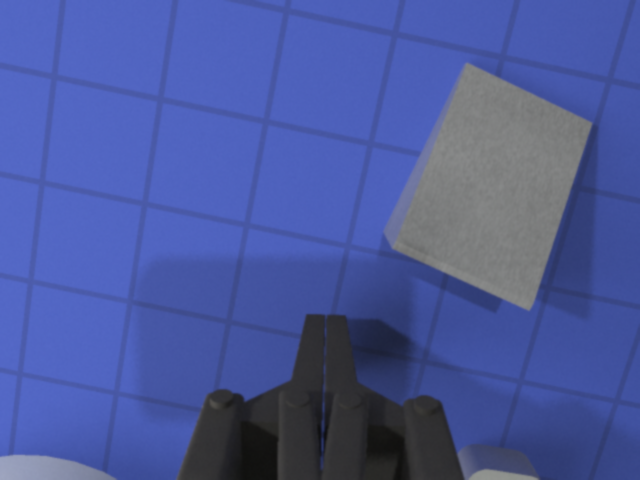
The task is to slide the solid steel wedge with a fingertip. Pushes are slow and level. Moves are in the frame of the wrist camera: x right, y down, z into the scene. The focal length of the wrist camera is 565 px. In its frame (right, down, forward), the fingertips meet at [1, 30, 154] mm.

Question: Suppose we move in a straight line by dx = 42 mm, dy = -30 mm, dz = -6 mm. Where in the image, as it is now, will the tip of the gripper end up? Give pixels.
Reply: [487, 241]

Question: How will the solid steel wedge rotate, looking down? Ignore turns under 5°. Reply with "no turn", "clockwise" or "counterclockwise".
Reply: counterclockwise
